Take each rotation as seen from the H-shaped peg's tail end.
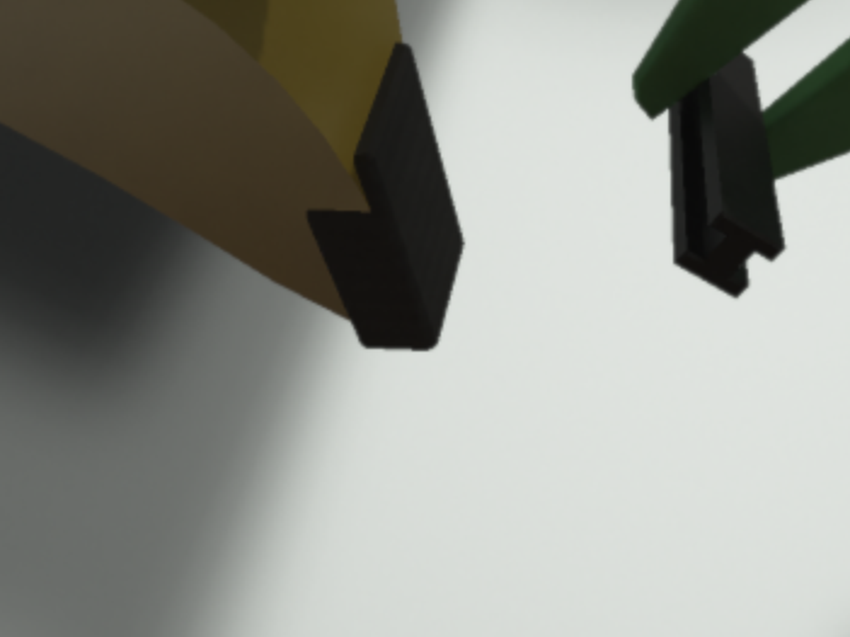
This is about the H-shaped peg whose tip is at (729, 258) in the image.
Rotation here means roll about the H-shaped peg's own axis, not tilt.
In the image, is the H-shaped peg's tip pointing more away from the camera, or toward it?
toward

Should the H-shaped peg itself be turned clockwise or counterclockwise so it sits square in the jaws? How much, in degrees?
17° counterclockwise
